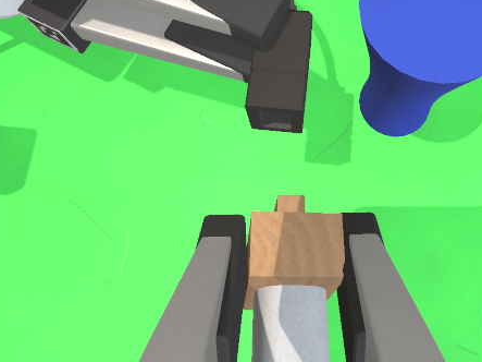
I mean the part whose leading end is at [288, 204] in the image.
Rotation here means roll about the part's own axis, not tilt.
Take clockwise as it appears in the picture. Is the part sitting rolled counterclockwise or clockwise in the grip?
clockwise

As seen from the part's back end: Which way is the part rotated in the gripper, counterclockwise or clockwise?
clockwise

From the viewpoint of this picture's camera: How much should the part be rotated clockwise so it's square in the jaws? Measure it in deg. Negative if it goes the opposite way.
-6.8

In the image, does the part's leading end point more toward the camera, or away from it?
away
